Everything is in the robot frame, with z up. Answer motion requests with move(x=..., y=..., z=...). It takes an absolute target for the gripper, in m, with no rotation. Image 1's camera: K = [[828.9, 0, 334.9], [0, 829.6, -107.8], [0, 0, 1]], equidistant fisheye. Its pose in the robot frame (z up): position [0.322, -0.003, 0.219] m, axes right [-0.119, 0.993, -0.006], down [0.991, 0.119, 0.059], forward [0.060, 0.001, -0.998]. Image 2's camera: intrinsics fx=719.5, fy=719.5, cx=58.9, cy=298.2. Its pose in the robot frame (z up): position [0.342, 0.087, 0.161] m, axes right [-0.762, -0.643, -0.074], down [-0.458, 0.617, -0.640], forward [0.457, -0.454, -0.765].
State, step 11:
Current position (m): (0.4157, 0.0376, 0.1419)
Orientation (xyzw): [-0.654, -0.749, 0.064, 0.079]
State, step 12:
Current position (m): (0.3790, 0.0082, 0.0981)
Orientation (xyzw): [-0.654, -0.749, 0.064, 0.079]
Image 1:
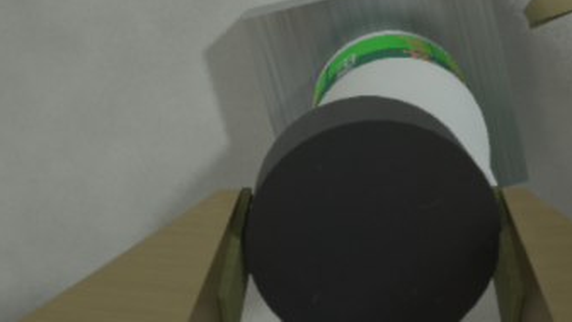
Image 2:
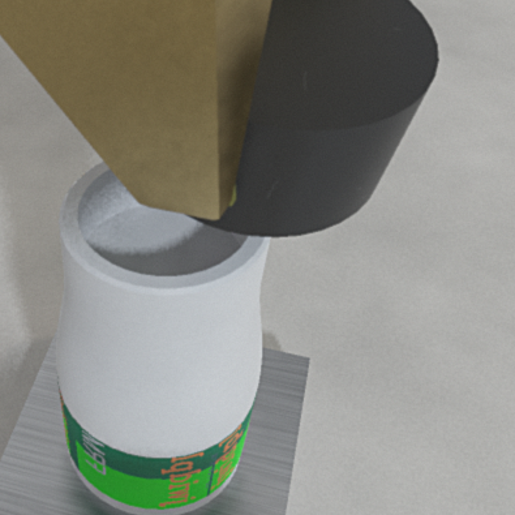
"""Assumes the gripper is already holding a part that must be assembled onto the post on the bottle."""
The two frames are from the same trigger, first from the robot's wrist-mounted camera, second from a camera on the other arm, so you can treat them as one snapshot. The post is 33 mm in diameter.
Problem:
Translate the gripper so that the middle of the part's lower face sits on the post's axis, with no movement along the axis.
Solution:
move(x=0.3871, y=0.0180, z=0.0981)
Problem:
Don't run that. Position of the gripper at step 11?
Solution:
(0.4157, 0.0376, 0.1419)
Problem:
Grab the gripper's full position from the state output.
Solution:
(0.3790, 0.0082, 0.0981)
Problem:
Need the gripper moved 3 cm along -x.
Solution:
move(x=0.3490, y=0.0082, z=0.0981)
